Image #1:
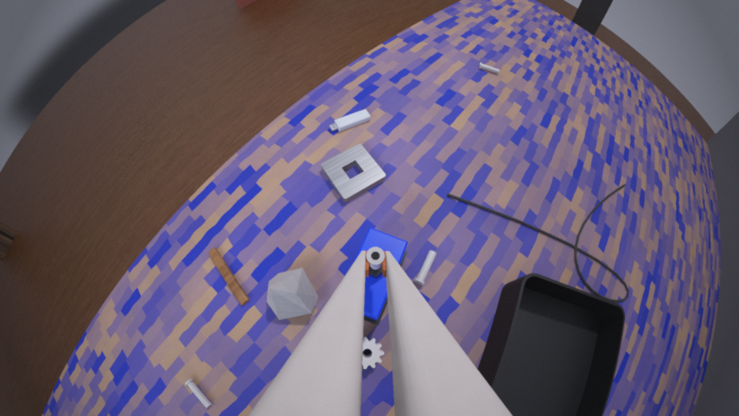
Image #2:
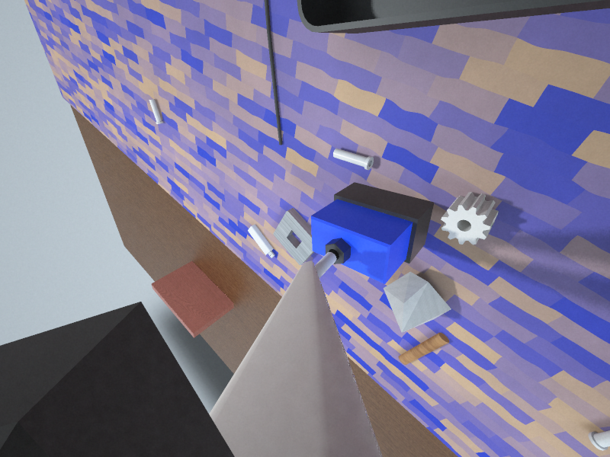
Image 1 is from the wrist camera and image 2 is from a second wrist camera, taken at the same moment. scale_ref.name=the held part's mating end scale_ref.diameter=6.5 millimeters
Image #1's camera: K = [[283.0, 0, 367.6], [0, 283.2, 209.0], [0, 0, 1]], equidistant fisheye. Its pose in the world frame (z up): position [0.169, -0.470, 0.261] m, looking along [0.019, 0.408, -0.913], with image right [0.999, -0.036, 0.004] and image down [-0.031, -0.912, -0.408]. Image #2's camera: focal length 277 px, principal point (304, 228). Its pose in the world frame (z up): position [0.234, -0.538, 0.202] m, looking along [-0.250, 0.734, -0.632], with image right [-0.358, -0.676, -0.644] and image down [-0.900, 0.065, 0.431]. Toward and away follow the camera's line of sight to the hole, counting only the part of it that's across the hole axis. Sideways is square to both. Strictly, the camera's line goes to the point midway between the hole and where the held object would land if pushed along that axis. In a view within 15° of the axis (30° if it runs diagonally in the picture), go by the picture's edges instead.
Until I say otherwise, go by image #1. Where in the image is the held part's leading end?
(375, 264)
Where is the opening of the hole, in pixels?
(375, 264)
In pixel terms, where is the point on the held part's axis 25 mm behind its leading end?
(375, 256)
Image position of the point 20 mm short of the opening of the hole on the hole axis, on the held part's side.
(376, 255)
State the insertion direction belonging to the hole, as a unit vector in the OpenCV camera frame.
[0.00, 0.41, 0.91]
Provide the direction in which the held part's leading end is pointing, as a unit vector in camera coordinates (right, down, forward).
[0.03, 0.33, 0.94]
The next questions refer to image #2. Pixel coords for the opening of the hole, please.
(333, 254)
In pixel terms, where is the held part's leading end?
(331, 257)
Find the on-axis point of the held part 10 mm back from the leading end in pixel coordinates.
(321, 266)
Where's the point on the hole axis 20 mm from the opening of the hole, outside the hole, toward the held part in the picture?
(311, 273)
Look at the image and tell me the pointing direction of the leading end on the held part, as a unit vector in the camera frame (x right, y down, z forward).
[0.57, -0.46, 0.68]
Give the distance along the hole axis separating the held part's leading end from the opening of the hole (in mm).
3.2 mm
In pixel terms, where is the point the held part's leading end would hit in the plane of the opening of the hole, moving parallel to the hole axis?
(334, 254)
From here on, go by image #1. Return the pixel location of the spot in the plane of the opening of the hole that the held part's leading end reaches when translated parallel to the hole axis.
(375, 265)
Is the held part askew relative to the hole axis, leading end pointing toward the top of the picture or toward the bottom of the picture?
up
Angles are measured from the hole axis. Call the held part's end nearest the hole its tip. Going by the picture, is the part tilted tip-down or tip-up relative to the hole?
tip-up
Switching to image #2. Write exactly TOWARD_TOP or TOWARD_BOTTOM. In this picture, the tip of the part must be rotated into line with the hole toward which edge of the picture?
TOWARD_BOTTOM
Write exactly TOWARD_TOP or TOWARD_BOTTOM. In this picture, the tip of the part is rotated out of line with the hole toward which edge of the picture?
TOWARD_TOP
